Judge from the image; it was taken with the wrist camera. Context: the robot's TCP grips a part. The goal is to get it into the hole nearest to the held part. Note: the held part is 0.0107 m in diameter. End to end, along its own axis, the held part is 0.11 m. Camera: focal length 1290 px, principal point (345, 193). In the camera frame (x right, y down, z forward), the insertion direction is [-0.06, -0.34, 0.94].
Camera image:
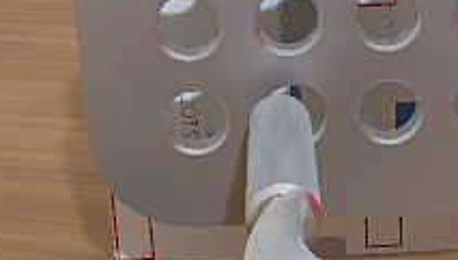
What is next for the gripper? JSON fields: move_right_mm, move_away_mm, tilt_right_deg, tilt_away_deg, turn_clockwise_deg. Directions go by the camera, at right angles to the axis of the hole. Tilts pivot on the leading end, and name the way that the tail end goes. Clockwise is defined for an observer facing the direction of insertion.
{"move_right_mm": 2.3, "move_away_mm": 1.4, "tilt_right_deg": 0, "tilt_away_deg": 1, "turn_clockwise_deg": 0}
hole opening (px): (292, 116)
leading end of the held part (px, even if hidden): (280, 122)
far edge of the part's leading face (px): (281, 146)
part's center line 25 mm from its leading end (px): (281, 167)
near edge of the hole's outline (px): (291, 87)
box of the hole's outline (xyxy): [262, 87, 323, 145]
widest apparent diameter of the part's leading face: 49 px
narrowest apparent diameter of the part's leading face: 47 px
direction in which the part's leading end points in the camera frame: [-0.06, -0.33, 0.94]
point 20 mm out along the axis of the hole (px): (295, 151)
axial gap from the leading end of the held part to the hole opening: 8 mm
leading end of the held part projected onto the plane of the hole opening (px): (279, 110)
